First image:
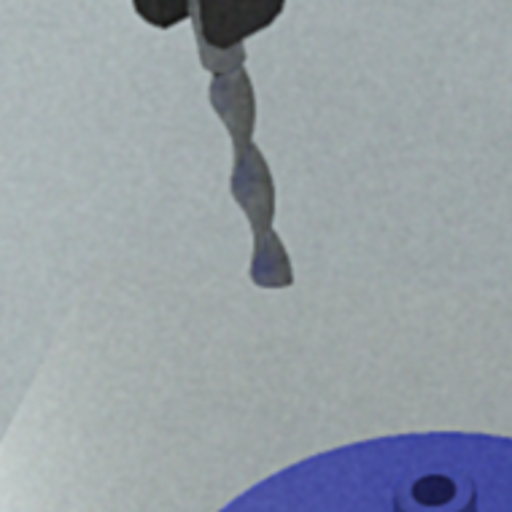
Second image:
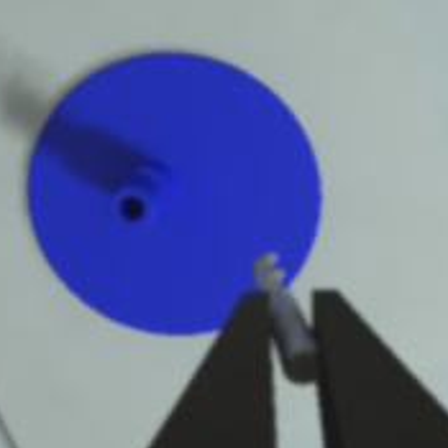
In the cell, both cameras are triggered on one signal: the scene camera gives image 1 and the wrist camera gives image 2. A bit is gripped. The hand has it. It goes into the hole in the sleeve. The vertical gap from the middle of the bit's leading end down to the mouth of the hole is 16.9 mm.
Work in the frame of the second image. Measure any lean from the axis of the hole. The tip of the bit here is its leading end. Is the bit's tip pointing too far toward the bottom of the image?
Yes
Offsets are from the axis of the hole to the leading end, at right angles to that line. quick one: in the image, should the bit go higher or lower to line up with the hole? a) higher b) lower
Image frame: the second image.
a
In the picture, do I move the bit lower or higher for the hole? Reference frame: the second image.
Move it higher in the picture.
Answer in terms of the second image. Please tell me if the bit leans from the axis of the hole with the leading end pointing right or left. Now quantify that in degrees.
Left, 4 deg
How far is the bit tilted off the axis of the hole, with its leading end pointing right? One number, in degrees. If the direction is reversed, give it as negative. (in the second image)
-4
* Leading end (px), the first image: [273, 282]
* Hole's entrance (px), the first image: [433, 490]
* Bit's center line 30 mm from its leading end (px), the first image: [232, 96]
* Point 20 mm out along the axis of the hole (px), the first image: [424, 374]
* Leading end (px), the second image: [264, 261]
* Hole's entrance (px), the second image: [131, 209]
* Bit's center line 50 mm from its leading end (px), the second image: [292, 336]
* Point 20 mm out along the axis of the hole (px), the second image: [117, 227]
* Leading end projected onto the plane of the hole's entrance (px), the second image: [263, 242]
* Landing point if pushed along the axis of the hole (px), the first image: [285, 377]
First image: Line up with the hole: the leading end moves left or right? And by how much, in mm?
Right, 17.8 mm
